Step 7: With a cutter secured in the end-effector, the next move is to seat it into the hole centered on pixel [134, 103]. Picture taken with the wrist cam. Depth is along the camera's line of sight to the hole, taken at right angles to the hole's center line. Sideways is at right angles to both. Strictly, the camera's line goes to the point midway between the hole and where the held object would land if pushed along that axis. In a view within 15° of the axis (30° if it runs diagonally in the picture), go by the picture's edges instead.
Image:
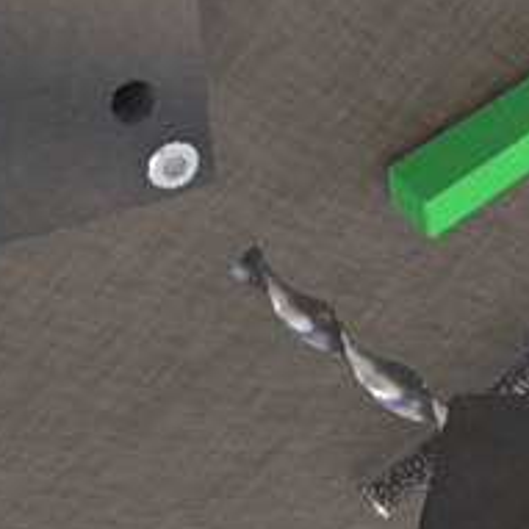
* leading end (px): (245, 261)
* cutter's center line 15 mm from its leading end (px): (345, 346)
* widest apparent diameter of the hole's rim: 47 px
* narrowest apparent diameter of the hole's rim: 40 px
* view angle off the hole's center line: 37°
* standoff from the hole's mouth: 0.0062 m
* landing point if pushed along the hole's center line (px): (216, 230)
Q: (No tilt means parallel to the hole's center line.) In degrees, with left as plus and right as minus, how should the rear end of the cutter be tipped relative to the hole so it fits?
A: +3°
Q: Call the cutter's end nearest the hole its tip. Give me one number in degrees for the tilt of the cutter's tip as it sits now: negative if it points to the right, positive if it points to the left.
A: +3°
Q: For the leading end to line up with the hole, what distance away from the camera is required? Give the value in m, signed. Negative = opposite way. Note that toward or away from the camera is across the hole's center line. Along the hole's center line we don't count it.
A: -0.0205
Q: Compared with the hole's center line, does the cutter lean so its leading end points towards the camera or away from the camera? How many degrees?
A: 9° towards
